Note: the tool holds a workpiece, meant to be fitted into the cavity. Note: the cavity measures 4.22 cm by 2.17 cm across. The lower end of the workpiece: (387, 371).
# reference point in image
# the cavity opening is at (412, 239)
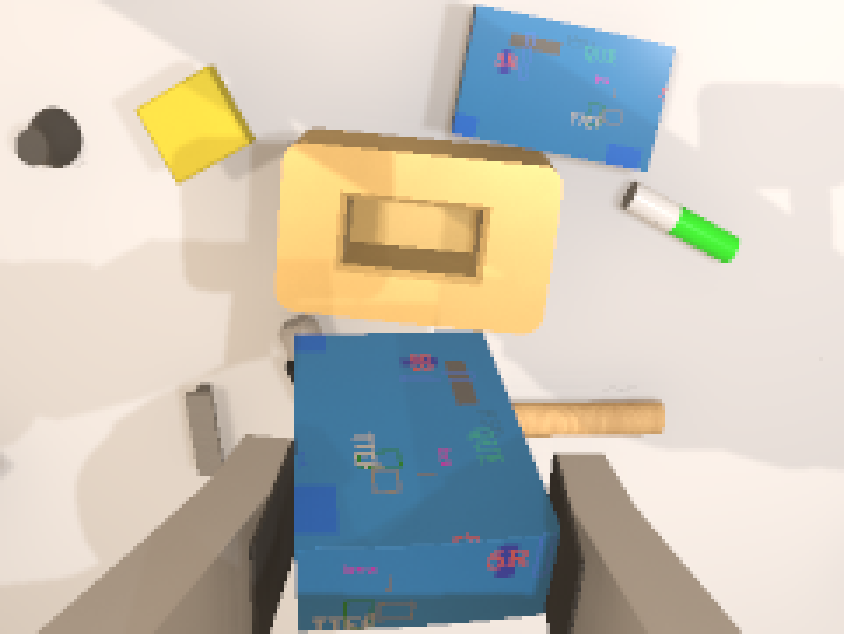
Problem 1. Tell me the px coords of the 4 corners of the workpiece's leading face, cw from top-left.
(293, 334), (482, 329), (474, 404), (295, 409)

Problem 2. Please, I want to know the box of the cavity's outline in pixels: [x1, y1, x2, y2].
[341, 198, 484, 279]

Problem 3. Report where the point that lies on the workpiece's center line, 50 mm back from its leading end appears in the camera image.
(416, 530)

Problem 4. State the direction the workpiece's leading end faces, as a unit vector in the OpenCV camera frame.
[-0.08, -0.30, 0.95]

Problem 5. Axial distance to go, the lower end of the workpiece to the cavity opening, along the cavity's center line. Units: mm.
Hard to tell at this size: about 62 to 88 mm. A closer look would help.

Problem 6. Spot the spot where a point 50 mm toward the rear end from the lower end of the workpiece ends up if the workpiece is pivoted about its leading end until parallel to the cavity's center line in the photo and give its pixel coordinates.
(369, 502)

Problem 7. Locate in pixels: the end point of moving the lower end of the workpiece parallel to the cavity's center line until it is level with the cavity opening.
(402, 258)

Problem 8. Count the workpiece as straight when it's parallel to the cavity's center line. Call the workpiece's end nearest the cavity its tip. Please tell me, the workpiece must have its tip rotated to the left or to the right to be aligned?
To the right.

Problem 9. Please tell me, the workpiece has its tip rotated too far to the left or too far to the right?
Too far to the left.

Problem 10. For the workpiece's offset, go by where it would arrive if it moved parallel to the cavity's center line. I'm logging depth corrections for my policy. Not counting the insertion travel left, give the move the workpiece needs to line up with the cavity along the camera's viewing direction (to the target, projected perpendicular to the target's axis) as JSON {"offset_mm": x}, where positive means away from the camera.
{"offset_mm": -6.5}

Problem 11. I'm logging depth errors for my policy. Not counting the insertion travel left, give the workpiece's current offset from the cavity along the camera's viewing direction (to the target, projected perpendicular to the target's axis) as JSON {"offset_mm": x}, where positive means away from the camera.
{"offset_mm": 6.5}

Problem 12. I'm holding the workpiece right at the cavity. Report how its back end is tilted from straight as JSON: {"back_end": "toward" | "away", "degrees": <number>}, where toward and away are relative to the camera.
{"back_end": "away", "degrees": 6.2}

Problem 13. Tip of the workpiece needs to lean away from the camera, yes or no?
Yes

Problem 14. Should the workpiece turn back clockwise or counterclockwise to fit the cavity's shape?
clockwise

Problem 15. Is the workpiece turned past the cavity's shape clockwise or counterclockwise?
counterclockwise
